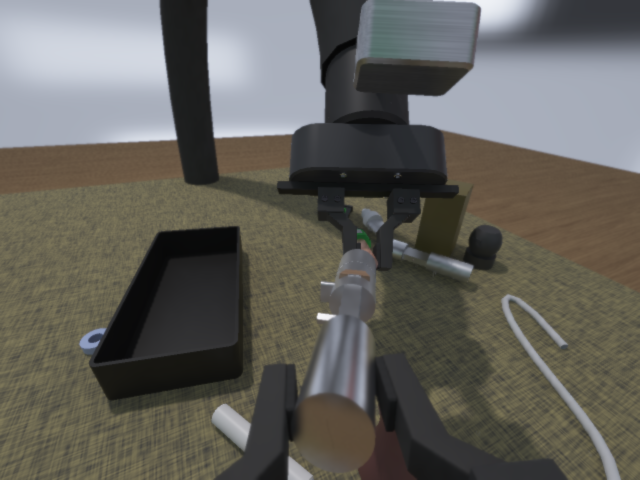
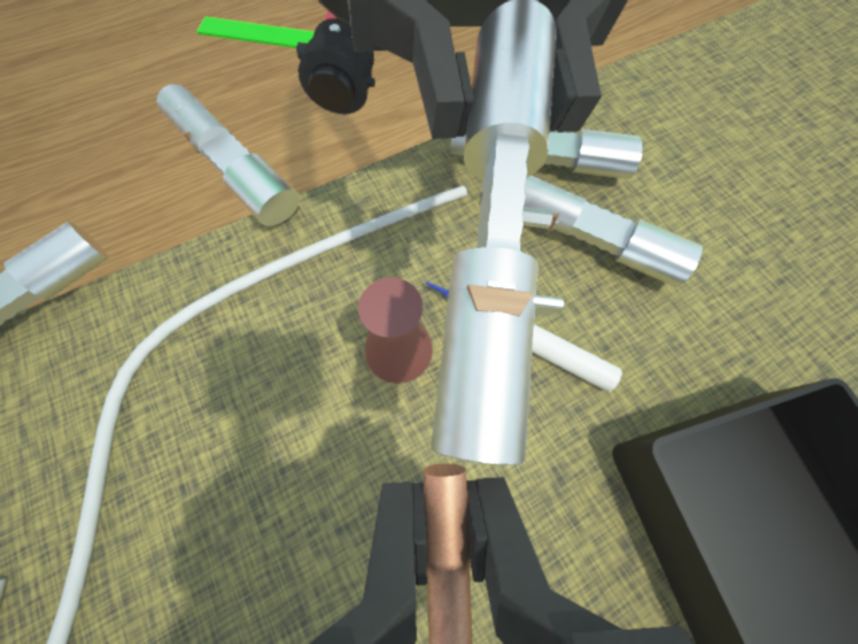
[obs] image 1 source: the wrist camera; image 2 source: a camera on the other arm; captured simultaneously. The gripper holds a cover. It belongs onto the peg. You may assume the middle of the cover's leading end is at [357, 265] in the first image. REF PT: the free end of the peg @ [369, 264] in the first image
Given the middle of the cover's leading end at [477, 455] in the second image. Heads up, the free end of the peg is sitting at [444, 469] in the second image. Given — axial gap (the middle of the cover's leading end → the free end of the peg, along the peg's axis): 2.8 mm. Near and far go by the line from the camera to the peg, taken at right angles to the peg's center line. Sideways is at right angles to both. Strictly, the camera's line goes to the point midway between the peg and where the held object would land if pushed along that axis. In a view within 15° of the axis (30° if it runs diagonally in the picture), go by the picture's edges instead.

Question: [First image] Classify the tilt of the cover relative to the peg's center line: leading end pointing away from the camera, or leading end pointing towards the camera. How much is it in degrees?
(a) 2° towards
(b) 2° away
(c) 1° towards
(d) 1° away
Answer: a

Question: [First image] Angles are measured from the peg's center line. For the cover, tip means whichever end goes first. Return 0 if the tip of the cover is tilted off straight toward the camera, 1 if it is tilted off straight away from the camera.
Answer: 0
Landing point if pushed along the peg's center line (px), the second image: [477, 467]
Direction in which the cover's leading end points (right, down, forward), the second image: [-0.12, 0.98, -0.18]
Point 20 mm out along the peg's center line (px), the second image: [441, 379]

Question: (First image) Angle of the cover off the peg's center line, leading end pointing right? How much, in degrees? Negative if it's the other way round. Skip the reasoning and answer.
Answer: +11

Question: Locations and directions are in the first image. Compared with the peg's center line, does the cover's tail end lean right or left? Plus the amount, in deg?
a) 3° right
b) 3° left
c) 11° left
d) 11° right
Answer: c
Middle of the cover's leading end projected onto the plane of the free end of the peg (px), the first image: [357, 264]
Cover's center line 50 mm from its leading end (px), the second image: [496, 246]
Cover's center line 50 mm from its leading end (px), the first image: [350, 310]
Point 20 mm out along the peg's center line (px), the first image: [375, 274]
